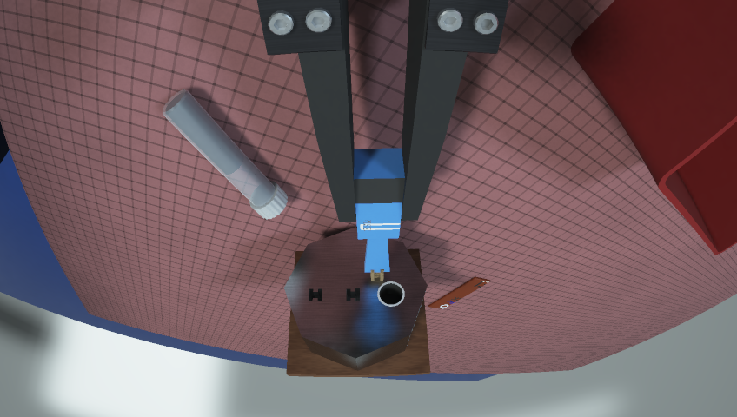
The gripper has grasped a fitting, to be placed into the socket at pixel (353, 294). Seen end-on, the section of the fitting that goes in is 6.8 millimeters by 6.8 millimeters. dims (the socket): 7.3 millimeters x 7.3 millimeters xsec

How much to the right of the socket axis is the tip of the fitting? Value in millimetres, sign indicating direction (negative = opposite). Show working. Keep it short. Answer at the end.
Tip at (376, 275), socket at (353, 294)
Gap along the axis ≈ 0.2 mm
Pushed straight in, it lands at (376, 275)
Its miss has a component of 24.7 px to the right
Scale that way ≈ 1.84 px/mm
Offset = 24.7 / 1.84 = 13.4 mm
Answer: 13.4
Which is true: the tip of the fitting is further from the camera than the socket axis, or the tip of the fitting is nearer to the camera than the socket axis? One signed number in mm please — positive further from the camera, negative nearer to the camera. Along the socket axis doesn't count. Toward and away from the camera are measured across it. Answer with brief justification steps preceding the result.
Tip at (376, 275), socket at (353, 294)
Gap along the axis ≈ 0.2 mm
Pushed straight in, it lands at (376, 275)
Its miss has a component of 18.4 px further from the camera
Scale that way ≈ 1.66 px/mm
Offset = 18.4 / 1.66 = 11.1 mm
Answer: 11.1
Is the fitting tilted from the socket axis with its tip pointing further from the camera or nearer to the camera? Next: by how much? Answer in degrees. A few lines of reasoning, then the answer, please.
If it were straight, the fitting would be seen about 26° from end-on
It's seen about 26° from end-on
Its tail end leans 26 - 26 = 0°
Answer: 0 deg
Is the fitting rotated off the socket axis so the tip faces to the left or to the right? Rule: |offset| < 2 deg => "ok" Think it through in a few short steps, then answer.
Tip at (376, 275)
50 mm back along its center line: (377, 224)
If it were straight, that would be at (378, 224)
The difference has a component of 0.4 px to the left
At about 2.29 px/mm, that's 0.4 / 2.29 = 0.2 mm
Its tail end leans asin(0.2 / 50) = 0° that way
Answer: ok
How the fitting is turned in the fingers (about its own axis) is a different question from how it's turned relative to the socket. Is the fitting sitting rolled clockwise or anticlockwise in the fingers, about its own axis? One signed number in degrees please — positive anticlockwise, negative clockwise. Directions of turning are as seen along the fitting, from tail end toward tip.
0
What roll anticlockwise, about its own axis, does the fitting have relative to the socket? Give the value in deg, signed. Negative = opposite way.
0
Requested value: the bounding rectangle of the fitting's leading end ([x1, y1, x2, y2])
[370, 269, 383, 280]
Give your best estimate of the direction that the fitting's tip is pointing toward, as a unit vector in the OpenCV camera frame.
[0.01, 0.59, 0.81]
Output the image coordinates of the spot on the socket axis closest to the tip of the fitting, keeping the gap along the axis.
(353, 294)
